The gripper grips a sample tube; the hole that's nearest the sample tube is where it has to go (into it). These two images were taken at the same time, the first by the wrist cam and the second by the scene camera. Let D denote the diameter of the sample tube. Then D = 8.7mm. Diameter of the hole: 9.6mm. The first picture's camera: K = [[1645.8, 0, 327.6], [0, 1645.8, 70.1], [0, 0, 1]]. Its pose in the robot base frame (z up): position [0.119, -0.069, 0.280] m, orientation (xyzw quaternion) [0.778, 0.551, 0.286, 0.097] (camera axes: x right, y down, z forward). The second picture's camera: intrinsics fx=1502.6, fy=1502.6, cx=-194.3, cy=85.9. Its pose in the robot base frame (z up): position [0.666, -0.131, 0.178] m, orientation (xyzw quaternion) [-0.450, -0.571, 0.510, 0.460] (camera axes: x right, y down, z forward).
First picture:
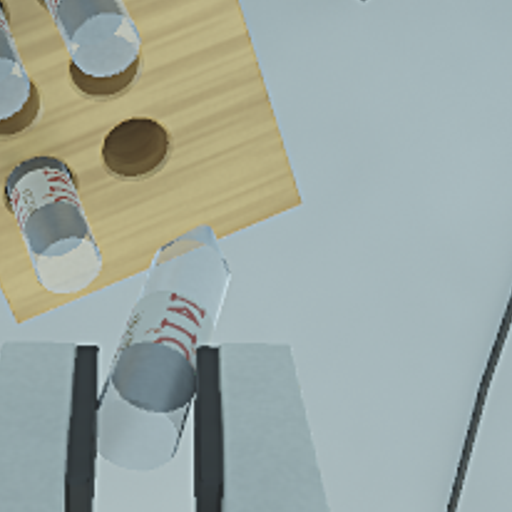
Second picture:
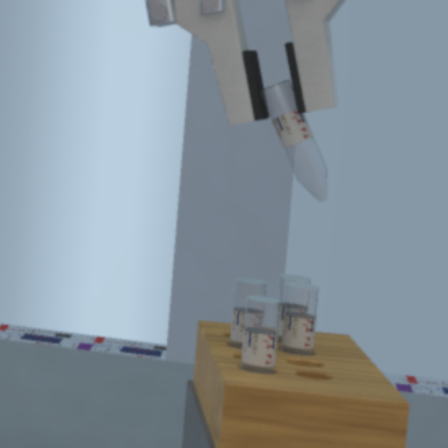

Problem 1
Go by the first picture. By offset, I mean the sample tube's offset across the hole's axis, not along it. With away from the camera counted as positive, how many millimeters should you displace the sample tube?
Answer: 2.0 mm
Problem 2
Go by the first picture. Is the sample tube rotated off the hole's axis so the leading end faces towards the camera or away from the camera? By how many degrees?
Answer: 11° away
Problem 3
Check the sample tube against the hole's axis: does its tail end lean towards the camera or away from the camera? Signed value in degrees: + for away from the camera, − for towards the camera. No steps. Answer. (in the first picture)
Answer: -11
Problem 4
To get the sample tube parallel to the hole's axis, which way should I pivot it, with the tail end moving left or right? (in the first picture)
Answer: Right
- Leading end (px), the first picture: [204, 232]
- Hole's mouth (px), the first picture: [105, 67]
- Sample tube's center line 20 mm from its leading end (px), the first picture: [166, 341]
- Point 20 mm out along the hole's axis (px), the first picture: [141, 141]
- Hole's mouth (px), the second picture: [304, 362]
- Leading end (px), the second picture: [323, 200]
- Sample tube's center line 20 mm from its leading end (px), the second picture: [294, 133]
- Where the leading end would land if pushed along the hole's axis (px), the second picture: [309, 361]
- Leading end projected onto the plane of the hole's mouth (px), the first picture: [112, 50]
